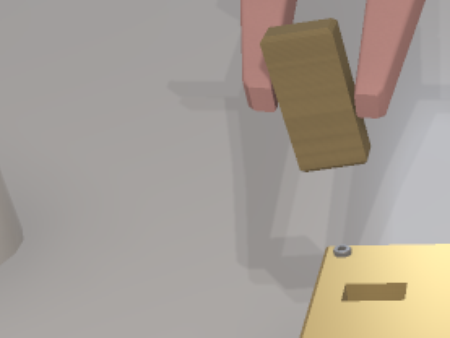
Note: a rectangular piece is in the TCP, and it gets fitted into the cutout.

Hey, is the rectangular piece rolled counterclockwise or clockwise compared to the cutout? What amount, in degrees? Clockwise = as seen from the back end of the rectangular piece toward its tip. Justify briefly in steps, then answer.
Across its tip, its midline runs from [308, 166] to [366, 157]
Matched to the cutout, that would run from [308, 166] to [366, 157]
So it's rolled about 0°
Final answer: 0 deg

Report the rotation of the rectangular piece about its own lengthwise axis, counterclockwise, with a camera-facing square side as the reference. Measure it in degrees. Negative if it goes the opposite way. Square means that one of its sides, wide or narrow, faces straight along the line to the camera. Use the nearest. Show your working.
Across its tip, its midline runs from [308, 166] to [366, 157]
Square to the camera, that would run from [307, 169] to [366, 154]
So it's rolled about 14° clockwise
Final answer: -14

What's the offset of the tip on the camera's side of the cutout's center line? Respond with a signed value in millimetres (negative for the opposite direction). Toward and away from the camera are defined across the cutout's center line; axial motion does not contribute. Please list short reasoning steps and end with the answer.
Tip at [337, 162], cutout at [374, 291]
Gap along the axis ≈ 34.3 mm
Pushed straight in, it lands at [356, 291]
Its miss has a component of 2.8 px away from the camera
Scale that way ≈ 2.04 px/mm
Offset = 2.8 / 2.04 = 1.4 mm
Final answer: -1.4

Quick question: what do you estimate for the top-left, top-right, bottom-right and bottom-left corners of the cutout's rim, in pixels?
[345, 283], [407, 282], [404, 300], [341, 301]

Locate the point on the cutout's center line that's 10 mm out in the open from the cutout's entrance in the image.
[370, 256]

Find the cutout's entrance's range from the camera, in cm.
25.5 cm

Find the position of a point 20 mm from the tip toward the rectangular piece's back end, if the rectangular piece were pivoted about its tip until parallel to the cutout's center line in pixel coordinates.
[324, 74]
